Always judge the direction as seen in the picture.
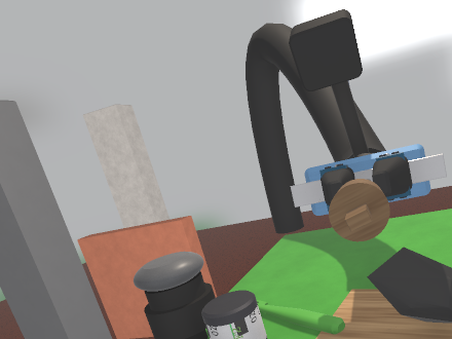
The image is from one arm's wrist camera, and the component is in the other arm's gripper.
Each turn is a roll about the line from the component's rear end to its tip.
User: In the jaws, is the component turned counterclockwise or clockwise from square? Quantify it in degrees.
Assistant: counterclockwise, 15.4 degrees
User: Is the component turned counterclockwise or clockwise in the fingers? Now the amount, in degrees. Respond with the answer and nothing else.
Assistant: counterclockwise, 15.4 degrees
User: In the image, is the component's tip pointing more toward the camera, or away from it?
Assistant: toward
